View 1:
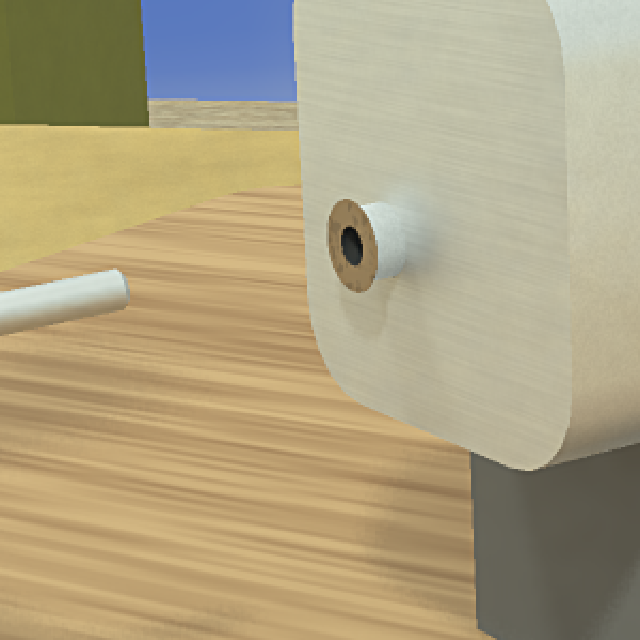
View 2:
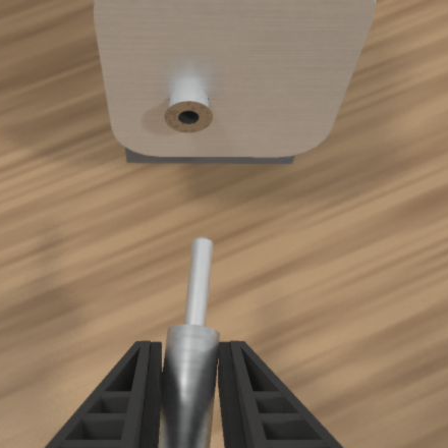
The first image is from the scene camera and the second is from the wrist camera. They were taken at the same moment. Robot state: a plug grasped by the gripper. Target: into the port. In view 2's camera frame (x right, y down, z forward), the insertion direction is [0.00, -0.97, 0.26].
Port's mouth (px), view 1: [352, 246]
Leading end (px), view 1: [124, 288]
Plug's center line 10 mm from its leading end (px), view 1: [26, 308]
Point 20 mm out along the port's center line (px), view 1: [180, 279]
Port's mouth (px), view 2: [188, 117]
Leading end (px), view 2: [203, 240]
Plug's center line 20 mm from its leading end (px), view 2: [192, 343]
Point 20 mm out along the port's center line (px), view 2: [188, 207]
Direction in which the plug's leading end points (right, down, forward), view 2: [0.10, -0.97, 0.22]
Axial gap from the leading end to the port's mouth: 27.4 mm
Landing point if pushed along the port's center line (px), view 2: [201, 114]
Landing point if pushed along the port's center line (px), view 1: [365, 241]

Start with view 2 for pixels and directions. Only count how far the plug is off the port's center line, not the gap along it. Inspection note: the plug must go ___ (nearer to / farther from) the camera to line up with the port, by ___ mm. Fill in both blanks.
Farther from, 0.8 mm

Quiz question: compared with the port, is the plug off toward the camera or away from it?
Toward it

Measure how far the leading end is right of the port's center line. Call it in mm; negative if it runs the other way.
2.6

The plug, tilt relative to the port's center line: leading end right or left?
Right

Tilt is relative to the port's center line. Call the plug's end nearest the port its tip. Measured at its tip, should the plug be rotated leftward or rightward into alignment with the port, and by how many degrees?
Leftward, 6°

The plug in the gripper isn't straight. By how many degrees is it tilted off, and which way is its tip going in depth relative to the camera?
2°, tip toward the camera

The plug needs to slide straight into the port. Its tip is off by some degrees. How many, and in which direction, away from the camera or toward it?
2 degrees, toward the camera.
